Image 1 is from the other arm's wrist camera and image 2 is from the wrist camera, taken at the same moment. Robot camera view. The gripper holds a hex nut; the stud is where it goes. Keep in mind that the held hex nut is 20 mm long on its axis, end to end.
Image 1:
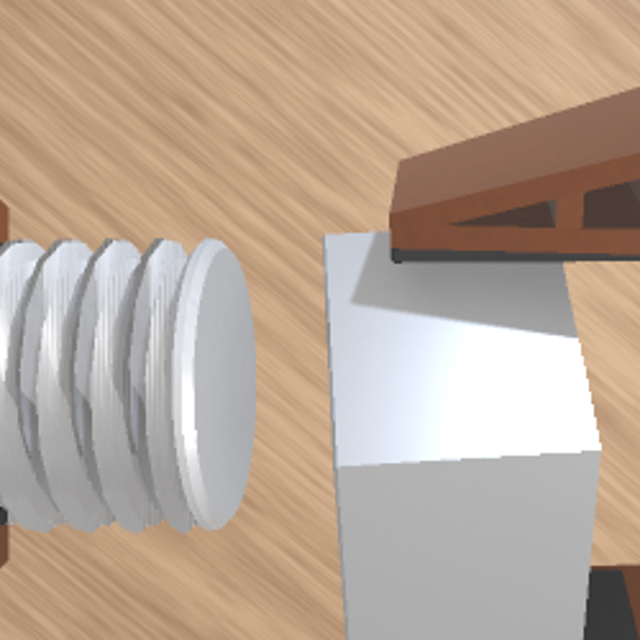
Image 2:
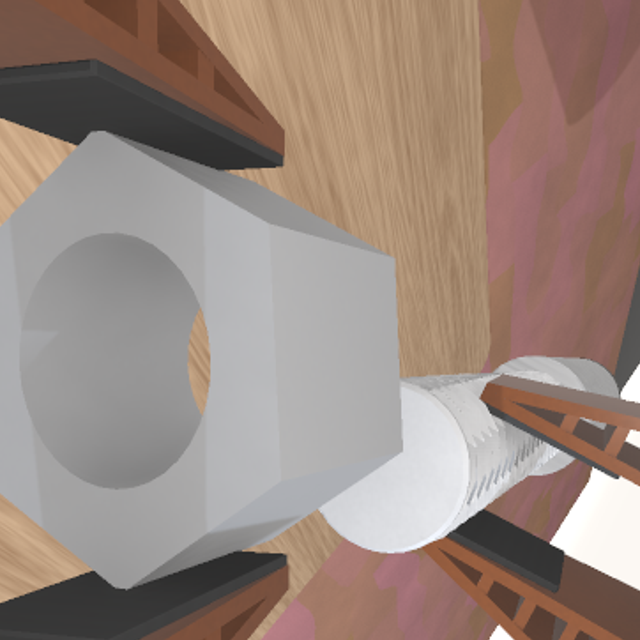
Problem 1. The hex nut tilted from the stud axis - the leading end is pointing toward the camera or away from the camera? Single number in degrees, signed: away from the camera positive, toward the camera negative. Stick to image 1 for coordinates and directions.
-6.0
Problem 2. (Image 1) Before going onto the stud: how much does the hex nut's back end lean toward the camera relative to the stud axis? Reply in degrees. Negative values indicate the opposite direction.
-6.0
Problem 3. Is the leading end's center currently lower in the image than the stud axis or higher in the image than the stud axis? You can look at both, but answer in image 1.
Lower
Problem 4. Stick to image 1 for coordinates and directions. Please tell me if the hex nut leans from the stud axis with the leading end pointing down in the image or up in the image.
Down
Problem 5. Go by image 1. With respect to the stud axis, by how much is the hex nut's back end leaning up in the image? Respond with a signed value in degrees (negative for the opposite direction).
3.7
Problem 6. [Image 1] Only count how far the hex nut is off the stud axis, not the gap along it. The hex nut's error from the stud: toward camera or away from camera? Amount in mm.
Away from camera, 18 mm.
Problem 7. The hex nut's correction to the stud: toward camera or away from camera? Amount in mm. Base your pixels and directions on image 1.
Toward camera, 18 mm.
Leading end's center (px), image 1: (336, 448)
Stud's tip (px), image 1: (229, 384)
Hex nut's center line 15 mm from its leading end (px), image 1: (488, 438)
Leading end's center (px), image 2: (264, 361)
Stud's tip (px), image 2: (384, 467)
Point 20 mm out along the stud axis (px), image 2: (297, 497)
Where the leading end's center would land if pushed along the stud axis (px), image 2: (294, 361)
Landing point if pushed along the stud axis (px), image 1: (270, 448)
